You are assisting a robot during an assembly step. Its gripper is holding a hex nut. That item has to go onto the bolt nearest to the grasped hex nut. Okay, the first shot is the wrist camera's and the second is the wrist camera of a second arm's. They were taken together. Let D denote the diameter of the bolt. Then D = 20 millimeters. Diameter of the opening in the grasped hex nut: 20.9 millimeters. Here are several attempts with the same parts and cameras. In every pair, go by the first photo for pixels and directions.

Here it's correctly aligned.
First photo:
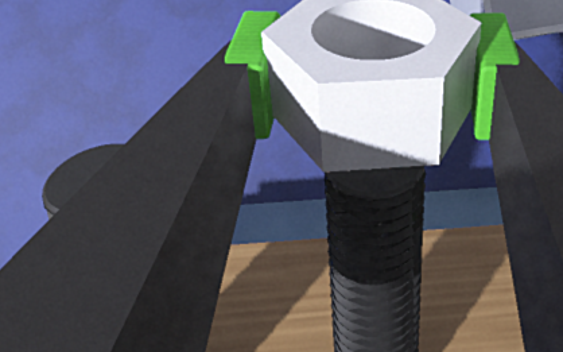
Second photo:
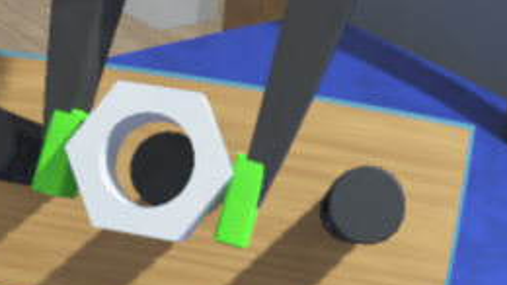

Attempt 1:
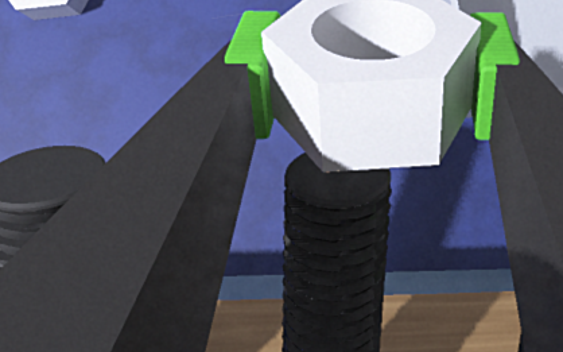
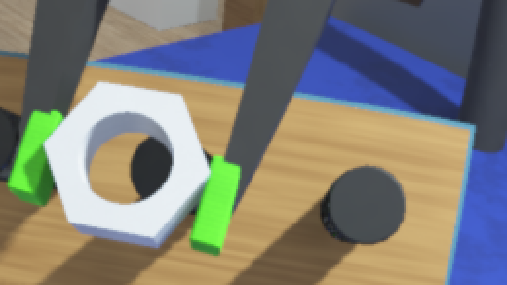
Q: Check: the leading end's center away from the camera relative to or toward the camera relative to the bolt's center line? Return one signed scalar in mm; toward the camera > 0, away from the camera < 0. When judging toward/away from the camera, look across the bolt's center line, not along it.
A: -3.5

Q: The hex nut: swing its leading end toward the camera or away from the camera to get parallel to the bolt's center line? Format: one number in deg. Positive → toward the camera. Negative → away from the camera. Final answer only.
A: +10

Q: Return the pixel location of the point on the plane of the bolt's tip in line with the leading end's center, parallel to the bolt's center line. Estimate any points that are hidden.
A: (371, 161)

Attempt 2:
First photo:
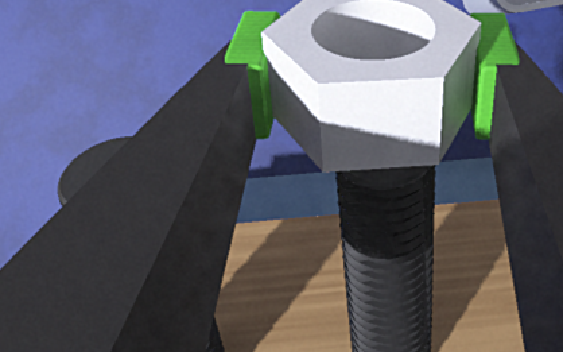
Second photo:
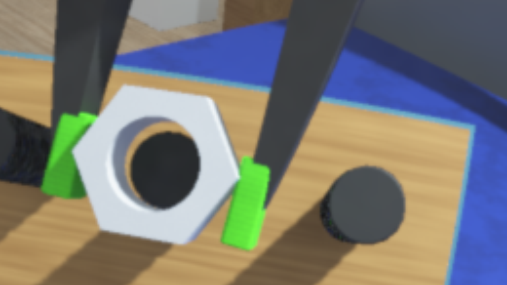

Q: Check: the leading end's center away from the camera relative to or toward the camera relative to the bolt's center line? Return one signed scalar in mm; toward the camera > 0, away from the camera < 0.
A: +0.6

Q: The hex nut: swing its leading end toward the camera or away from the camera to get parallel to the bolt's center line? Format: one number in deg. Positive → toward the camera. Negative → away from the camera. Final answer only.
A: -4

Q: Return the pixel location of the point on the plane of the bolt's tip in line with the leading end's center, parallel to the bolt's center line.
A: (375, 149)

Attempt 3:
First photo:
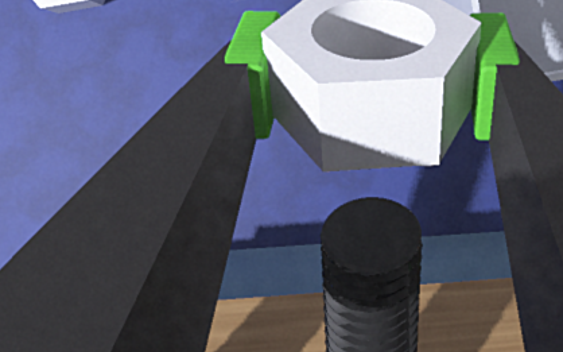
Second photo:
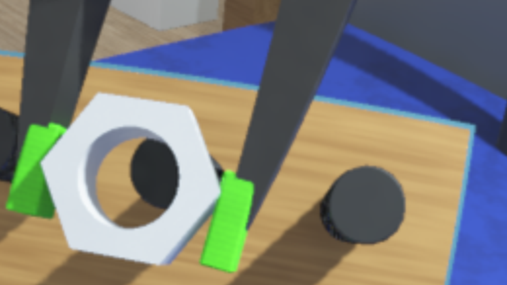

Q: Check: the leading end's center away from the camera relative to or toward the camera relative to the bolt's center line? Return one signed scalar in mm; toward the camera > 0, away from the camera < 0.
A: -5.4

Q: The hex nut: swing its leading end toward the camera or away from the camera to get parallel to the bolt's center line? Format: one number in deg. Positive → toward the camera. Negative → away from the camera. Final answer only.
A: +2

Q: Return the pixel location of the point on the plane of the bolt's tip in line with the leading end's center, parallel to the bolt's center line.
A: (374, 209)

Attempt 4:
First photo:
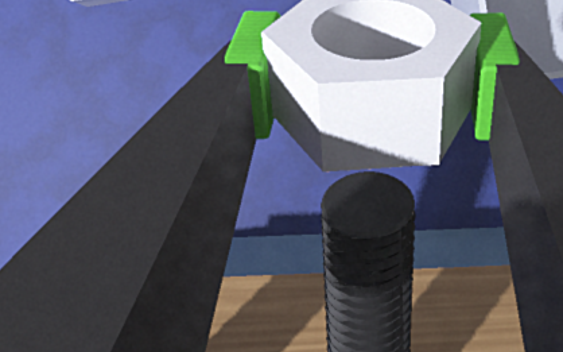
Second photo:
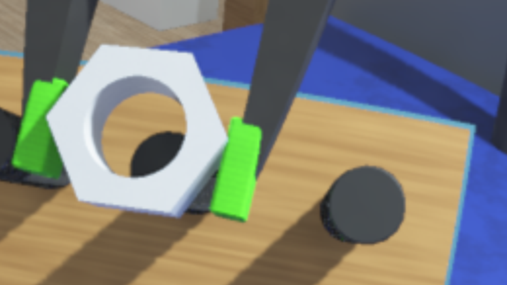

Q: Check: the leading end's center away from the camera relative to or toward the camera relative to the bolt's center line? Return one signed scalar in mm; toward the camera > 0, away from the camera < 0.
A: +4.6

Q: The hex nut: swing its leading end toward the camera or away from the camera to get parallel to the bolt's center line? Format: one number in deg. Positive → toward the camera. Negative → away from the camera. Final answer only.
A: +3

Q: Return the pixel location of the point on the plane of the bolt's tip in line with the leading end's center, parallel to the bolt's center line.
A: (374, 215)

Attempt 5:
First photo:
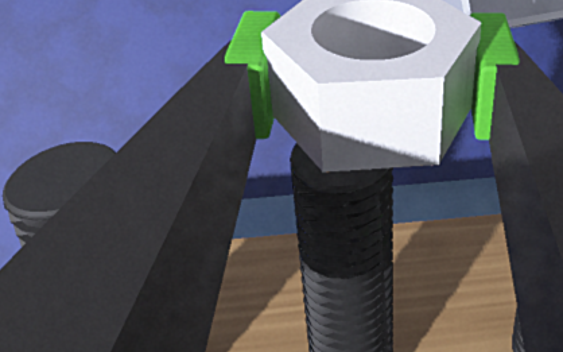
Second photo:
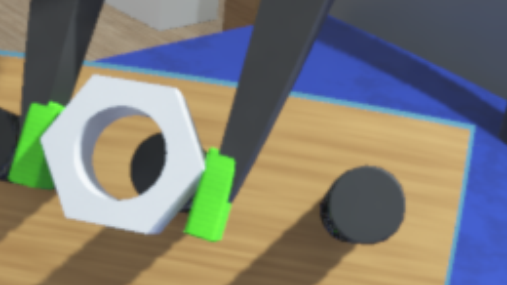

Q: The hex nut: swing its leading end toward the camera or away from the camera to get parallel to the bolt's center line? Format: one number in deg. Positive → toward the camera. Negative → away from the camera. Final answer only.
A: -1

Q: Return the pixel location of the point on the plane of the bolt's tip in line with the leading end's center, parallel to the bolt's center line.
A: (374, 151)
